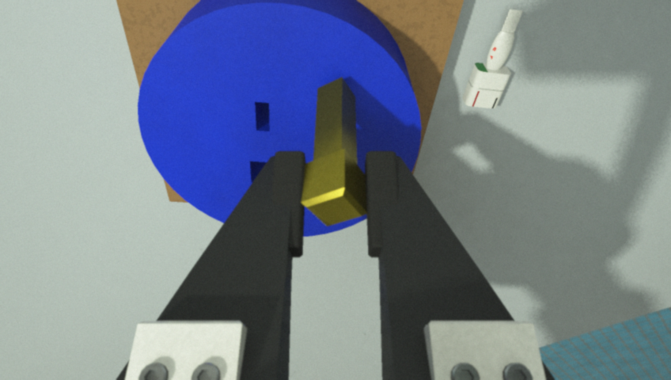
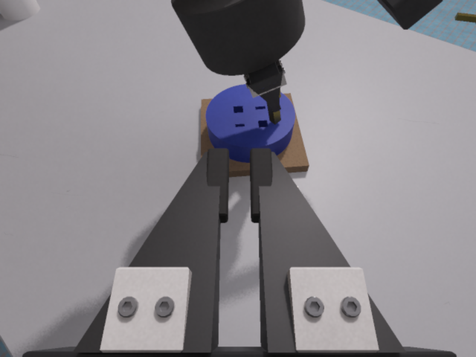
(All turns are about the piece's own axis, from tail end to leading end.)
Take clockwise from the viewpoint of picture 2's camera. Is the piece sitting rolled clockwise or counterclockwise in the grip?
counterclockwise
